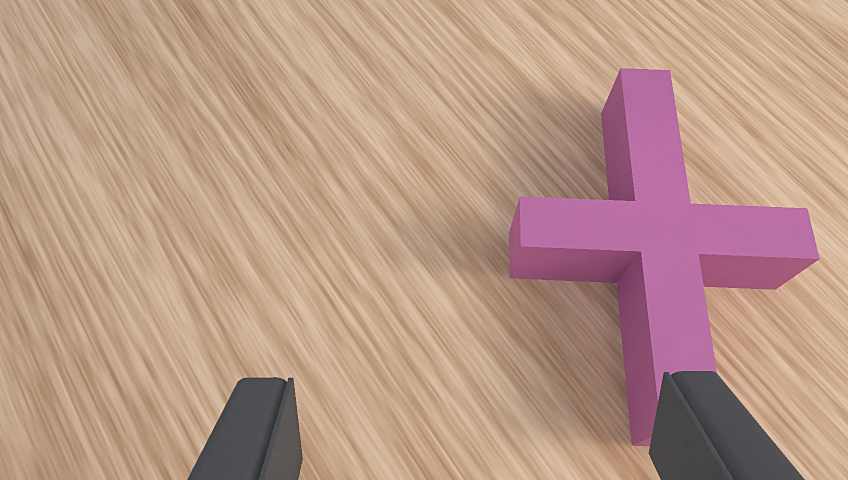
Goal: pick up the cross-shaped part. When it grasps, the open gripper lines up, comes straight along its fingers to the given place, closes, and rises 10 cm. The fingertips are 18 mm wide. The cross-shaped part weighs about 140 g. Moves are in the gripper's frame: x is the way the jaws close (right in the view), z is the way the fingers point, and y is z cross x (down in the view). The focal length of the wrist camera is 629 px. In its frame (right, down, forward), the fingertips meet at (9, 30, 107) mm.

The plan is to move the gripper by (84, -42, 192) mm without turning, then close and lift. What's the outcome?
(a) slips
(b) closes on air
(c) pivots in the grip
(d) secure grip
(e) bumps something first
b
